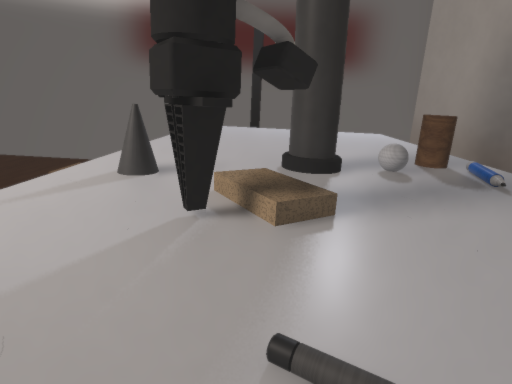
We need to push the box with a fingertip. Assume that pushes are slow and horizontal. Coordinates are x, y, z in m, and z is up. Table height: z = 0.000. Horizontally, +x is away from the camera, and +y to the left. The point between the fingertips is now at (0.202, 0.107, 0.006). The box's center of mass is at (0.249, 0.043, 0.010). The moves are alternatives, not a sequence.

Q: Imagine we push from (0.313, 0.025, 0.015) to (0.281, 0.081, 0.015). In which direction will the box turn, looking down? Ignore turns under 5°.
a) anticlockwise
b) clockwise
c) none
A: a

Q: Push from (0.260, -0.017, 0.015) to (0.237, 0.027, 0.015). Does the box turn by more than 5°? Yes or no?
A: Yes

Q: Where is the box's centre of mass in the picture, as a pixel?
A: (269, 191)

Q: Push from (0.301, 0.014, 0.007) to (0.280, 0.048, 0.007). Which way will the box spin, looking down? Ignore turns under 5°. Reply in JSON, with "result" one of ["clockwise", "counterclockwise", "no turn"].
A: {"result": "counterclockwise"}

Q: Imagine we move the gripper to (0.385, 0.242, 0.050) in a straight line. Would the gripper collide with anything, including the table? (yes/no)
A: yes

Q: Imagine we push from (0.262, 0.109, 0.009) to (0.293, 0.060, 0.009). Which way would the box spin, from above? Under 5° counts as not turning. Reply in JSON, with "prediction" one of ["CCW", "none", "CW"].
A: {"prediction": "CW"}

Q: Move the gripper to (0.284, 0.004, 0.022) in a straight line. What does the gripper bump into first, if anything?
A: The box

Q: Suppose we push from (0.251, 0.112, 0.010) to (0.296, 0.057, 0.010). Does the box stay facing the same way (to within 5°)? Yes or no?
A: No

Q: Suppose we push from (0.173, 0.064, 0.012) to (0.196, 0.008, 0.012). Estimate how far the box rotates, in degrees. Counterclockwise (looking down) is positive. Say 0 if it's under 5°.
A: 28

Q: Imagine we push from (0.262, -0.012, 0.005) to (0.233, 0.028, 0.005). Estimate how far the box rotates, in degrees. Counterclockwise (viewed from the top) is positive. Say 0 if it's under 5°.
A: -23

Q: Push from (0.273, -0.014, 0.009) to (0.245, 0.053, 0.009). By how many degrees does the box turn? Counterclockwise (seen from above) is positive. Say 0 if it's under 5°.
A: 0

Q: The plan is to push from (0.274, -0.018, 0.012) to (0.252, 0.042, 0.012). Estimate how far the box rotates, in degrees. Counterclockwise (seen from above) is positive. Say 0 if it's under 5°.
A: 0

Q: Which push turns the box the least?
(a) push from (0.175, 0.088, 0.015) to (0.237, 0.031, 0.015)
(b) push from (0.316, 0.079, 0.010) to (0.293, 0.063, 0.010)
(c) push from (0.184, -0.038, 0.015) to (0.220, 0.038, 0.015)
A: (b)

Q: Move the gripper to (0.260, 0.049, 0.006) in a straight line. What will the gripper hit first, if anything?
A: The box
